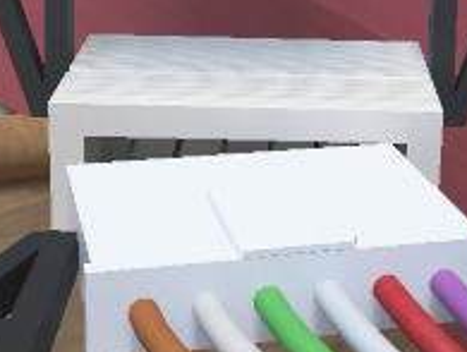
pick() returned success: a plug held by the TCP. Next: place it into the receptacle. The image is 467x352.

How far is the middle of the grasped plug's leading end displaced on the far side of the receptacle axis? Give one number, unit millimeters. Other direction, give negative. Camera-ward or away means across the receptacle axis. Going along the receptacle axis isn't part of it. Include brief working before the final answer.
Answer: Leading end at x=233, y=186, receptacle at x=244, y=174
Gap along the axis ≈ 5.1 mm
Pushed straight in, it lands at x=235, y=171
Its miss has a component of 2.1 px toward the camera
Scale that way ≈ 7.6 px/mm
Offset = 2.1 / 7.6 = 0.3 mm
=> -0.3

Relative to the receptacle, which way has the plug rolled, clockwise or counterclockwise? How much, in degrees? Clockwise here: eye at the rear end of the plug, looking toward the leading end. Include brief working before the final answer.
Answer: Across its leading end, its midline runs from x=66, y=199 to x=388, y=175
Matched to the receptacle, that would run from x=66, y=199 to x=388, y=175
So it's rolled about 0°
=> 0 deg

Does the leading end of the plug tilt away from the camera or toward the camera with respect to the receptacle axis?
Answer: away

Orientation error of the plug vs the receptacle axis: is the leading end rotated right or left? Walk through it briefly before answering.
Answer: Leading end at x=233, y=186
20 mm back along its center line: x=274, y=256
If it were straight, that would be at x=224, y=260
The difference has a component of 49.3 px right
At about 9.66 px/mm, that's 49.3 / 9.66 = 5.1 mm
Its rear end leans asin(5.1 / 20) = 15° that way, so its leading end points left
=> left

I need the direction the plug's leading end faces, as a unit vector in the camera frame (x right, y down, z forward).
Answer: [-0.26, -0.26, 0.93]

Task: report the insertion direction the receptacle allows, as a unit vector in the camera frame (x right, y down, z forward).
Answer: [0.00, -0.28, 0.96]

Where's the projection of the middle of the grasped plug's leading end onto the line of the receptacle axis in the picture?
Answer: x=243, y=190
